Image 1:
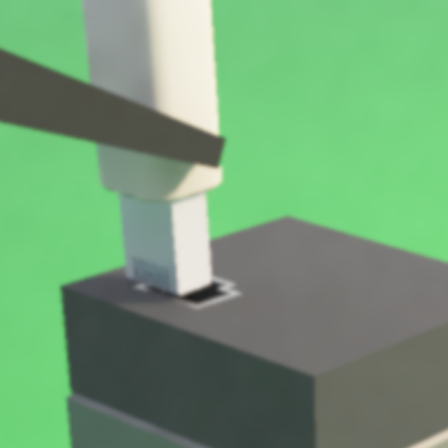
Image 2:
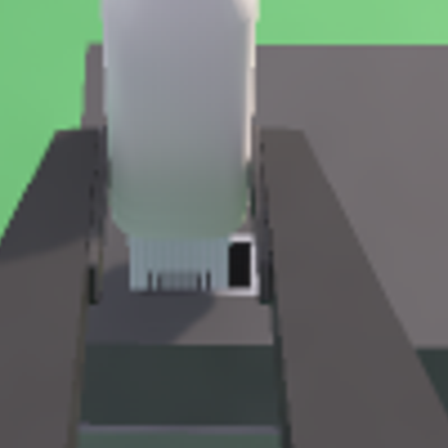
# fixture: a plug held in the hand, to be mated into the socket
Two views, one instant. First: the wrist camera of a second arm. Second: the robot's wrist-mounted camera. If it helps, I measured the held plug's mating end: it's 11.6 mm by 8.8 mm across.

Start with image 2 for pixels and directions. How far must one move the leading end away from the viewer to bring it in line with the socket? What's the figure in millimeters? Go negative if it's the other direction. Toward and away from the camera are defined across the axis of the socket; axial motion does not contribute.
+1.3

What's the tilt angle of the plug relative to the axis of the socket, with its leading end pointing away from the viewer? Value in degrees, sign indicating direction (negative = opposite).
+2
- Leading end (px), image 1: (168, 281)
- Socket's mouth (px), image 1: (187, 290)
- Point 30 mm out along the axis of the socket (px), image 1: (176, 91)
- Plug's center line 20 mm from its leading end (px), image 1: (158, 151)
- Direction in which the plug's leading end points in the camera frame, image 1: [-0.01, 0.87, 0.50]
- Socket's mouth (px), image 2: (200, 265)
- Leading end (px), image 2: (179, 267)
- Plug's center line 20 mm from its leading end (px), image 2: (179, 162)
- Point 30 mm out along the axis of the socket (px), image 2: (201, 96)
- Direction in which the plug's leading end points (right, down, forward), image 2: [0.00, 0.62, 0.78]
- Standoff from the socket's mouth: 1.2 mm
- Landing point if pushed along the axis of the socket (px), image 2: (179, 273)
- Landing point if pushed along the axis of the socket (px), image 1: (169, 288)

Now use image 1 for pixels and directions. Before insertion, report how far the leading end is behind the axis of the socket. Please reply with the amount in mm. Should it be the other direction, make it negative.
+1.0

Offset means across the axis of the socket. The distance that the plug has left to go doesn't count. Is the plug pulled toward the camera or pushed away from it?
pushed
